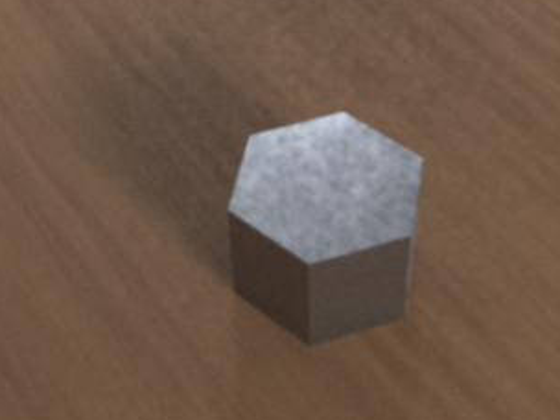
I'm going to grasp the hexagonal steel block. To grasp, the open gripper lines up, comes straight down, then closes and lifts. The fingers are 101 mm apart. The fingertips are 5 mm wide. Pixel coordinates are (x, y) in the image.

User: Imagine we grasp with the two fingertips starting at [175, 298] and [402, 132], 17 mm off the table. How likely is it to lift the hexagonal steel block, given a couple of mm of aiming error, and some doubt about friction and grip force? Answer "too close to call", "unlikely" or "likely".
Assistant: likely
